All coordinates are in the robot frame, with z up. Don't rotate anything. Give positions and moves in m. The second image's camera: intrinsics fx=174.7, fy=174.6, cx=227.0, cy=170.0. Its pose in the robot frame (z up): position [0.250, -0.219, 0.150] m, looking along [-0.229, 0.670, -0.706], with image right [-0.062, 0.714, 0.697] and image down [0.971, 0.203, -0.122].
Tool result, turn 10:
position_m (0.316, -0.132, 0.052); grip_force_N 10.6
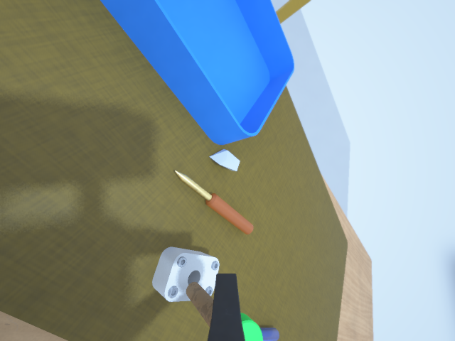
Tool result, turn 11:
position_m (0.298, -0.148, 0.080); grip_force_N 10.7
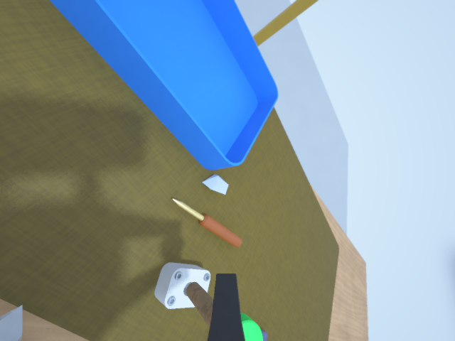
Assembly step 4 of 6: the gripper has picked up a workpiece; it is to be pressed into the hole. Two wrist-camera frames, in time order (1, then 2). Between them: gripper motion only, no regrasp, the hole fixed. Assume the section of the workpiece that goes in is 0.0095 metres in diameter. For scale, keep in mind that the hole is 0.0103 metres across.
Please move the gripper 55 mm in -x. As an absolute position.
(0.243, -0.148, 0.080)
